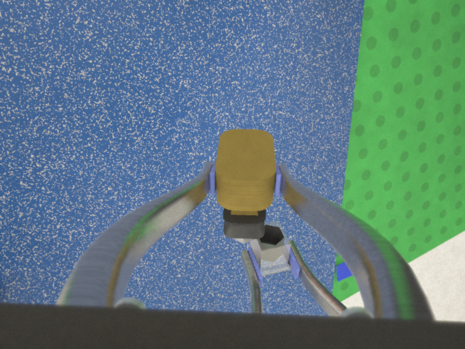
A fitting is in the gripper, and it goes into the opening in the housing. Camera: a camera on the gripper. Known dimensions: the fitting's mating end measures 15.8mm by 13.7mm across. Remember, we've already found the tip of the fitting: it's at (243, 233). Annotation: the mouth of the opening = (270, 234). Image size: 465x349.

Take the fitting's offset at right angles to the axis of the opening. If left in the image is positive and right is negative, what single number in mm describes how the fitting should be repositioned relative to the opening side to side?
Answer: -15 mm

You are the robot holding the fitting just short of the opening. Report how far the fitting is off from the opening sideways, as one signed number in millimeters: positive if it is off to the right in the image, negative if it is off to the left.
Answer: -15 mm

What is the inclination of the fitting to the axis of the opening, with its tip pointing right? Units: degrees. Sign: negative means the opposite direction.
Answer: 0

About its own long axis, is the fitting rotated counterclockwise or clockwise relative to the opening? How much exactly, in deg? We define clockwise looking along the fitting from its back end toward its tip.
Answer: clockwise, 18°

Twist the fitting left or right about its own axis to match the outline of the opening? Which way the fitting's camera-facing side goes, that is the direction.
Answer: right

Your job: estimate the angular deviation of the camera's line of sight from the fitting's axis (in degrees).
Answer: 42°

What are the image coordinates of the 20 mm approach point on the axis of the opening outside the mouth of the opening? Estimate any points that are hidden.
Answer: (272, 210)

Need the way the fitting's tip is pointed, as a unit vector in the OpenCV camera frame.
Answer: [0.00, 0.78, 0.62]

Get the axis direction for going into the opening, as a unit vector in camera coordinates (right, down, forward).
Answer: [0.00, 0.78, 0.62]

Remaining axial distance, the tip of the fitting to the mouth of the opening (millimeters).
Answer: 0 mm

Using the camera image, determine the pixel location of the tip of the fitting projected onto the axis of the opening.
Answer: (270, 234)

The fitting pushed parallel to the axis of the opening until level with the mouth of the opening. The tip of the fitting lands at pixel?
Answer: (243, 234)
